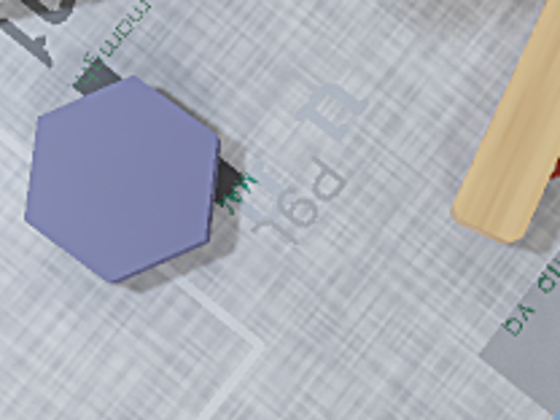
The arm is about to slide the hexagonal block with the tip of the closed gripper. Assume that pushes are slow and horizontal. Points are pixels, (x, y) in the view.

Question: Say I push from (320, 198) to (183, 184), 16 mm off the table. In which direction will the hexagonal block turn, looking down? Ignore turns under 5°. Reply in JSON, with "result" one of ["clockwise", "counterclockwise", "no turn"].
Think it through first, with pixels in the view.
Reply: In the view, it goes mostly left.
The center of mass is at (124, 180).
The push's line passes through the center of mass.
Pushing left, through the center of mass, slides it with almost no turn.
Answer: {"result": "no turn"}
